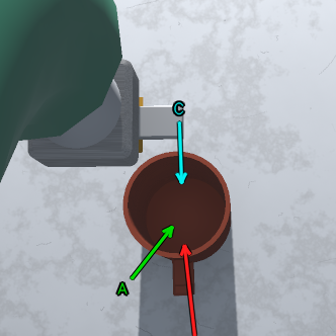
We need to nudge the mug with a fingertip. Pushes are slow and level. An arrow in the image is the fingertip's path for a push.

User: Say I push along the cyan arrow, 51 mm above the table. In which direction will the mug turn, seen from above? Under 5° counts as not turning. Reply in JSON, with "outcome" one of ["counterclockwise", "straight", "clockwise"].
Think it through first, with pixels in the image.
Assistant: The push goes from [179, 122] to [181, 182].
In the image, it goes mostly down.
The center of mass is at [183, 220].
The push's line passes through the center of mass.
Pushing down, through the center of mass, slides it with almost no turn.
Answer: {"outcome": "straight"}
